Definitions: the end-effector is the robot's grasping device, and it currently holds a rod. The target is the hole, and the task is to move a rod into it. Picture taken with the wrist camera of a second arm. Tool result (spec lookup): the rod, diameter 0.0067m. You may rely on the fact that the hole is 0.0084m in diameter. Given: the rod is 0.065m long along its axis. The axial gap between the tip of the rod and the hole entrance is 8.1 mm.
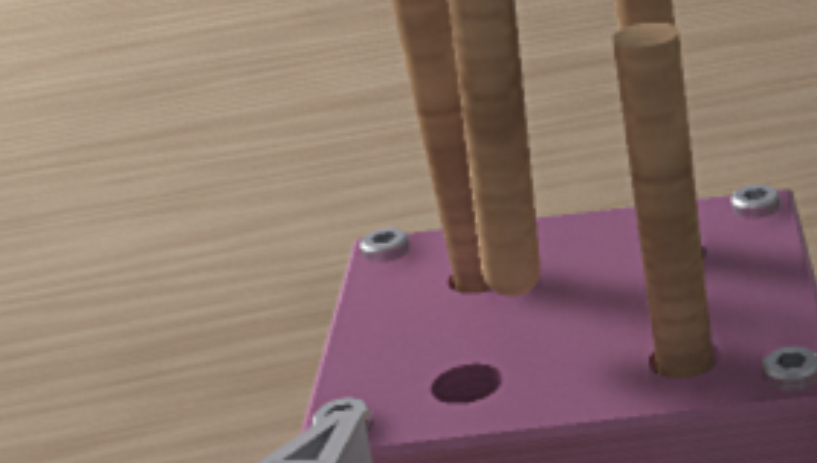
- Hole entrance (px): [466, 383]
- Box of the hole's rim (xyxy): [430, 363, 502, 404]
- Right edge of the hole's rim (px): [502, 376]
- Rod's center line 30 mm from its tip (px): [485, 37]
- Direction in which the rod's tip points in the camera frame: [0.02, 0.80, 0.60]
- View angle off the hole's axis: 58°
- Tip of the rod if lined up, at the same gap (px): [452, 323]
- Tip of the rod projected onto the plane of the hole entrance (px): [525, 352]
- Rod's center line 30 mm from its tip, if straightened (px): [463, 38]
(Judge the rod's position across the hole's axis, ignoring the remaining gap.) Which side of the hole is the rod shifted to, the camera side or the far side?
The far side, 4 mm.
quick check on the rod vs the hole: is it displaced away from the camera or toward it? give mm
away from the camera, 4 mm
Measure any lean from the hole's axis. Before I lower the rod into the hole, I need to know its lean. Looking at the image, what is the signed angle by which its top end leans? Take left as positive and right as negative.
-4°
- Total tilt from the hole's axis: 4°
